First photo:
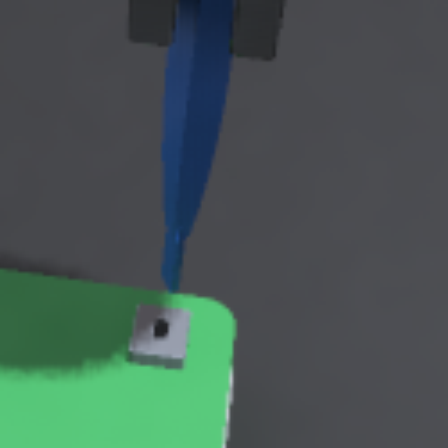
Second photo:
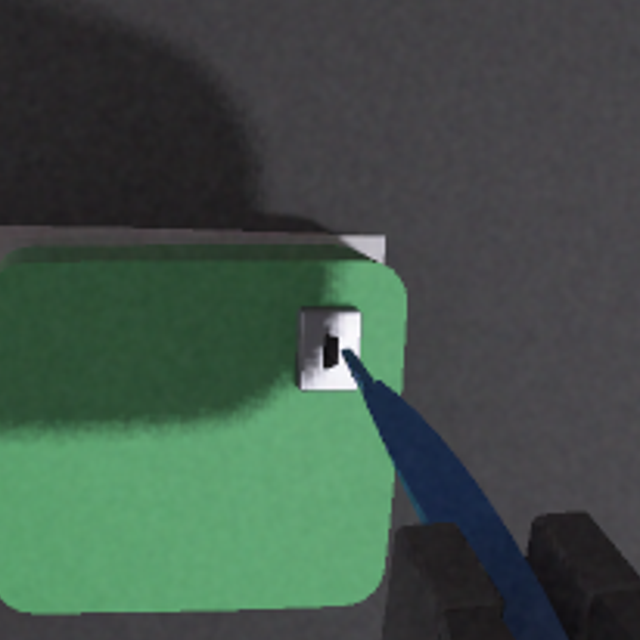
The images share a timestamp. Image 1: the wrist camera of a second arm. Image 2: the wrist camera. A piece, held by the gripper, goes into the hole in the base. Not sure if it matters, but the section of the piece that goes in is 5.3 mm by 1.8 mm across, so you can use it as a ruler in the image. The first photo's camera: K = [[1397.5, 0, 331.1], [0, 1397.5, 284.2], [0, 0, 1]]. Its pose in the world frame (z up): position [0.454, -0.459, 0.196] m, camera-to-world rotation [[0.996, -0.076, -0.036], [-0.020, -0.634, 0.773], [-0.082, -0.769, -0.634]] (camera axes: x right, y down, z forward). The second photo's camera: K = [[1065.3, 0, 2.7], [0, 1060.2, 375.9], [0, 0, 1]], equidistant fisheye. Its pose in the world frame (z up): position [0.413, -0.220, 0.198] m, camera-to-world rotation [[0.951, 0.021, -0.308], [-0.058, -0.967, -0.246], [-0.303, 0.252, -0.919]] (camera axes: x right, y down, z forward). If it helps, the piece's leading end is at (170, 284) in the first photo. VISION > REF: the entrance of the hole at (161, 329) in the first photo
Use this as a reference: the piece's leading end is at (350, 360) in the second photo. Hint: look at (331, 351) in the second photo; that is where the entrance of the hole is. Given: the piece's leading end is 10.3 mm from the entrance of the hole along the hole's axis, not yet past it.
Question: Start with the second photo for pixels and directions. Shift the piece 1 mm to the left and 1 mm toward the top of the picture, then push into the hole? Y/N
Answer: No. That move goes the wrong way. Swing the piece's rear end 7° toward the top of the picture, pivoting on its tip. Roll it 28° clockwise, as seen from its rear end. Move the piece 1 mm to the left and 1 mm toward the bottom of the picture. Then slide it straight in.
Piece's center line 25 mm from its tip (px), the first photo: (182, 185)
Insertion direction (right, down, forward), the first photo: [-0.17, 0.76, 0.63]
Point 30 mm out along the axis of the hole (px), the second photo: (382, 403)
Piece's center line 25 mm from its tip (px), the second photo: (396, 427)
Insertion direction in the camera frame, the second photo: [0.05, -0.26, 0.96]
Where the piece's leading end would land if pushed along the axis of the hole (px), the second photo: (334, 345)
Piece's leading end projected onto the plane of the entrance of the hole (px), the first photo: (164, 325)
